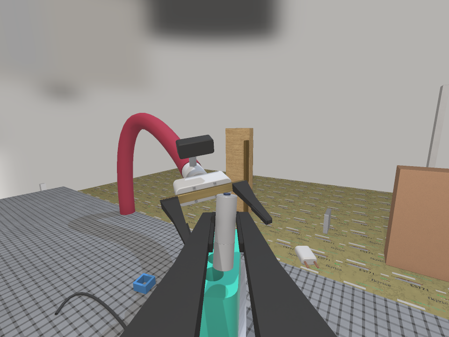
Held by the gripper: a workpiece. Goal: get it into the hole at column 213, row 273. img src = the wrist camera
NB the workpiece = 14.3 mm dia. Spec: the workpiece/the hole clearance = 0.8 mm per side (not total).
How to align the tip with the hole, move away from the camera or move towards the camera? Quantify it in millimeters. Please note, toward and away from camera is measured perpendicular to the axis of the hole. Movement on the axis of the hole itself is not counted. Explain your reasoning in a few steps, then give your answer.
Tip at (223, 266), hole at (213, 273)
Gap along the axis ≈ 13.6 mm
Pushed straight in, it lands at (223, 283)
Its miss has a component of 10.1 px towards the camera
Scale that way ≈ 0.97 px/mm
Offset = 10.1 / 0.97 = 10.4 mm
Answer: 10.4 mm away

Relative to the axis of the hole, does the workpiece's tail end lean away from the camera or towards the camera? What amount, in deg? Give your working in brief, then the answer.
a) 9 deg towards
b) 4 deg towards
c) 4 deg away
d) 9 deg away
If it were straight, the workpiece would be seen about 54° from end-on
It's seen about 63° from end-on
Its tail end leans 63 - 54 = 9° away from the camera, so its tip points towards the camera
Answer: d

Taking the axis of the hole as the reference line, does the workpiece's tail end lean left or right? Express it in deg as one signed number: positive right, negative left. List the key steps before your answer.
Tip at (223, 266)
50 mm back along its center line: (226, 194)
If it were straight, that would be at (221, 197)
The difference has a component of 5.6 px right
At about 1.49 px/mm, that's 5.6 / 1.49 = 3.8 mm
Its tail end leans asin(3.8 / 50) = 4° that way, so its tip points left
Answer: +4

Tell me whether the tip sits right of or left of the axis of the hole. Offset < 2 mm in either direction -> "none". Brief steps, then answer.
Tip at (223, 266), hole at (213, 273)
Gap along the axis ≈ 13.6 mm
Pushed straight in, it lands at (223, 283)
Its miss has a component of 9.7 px right
Scale that way ≈ 1.37 px/mm
Offset = 9.7 / 1.37 = 7.1 mm
Answer: right
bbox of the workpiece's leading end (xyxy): [212, 261, 233, 271]
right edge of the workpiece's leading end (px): (233, 266)
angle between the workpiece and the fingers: 101 deg
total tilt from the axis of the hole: 10 deg
